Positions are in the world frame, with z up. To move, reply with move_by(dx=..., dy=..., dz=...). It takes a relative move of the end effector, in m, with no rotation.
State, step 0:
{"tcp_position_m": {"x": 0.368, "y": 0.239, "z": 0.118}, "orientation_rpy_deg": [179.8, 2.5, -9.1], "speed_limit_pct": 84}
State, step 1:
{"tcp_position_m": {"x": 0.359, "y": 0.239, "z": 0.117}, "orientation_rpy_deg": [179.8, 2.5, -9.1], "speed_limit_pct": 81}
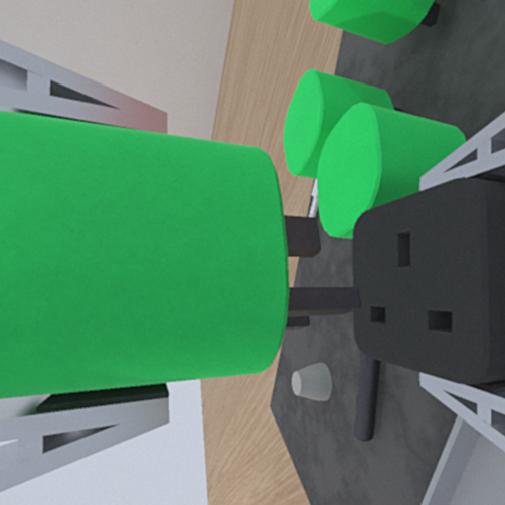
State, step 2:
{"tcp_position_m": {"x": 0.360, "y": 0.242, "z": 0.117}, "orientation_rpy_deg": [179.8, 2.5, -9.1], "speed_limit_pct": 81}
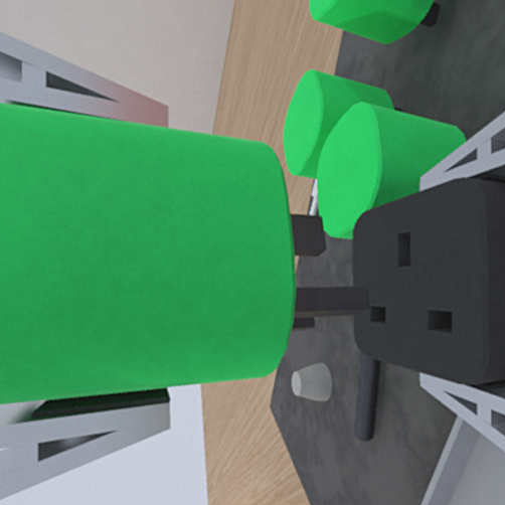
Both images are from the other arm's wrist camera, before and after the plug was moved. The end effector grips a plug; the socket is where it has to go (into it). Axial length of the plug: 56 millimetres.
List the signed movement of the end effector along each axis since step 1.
{"x": 0.001, "y": 0.003, "z": 0.000}

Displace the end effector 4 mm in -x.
move_by(dx=-0.004, dy=0.000, dz=0.000)
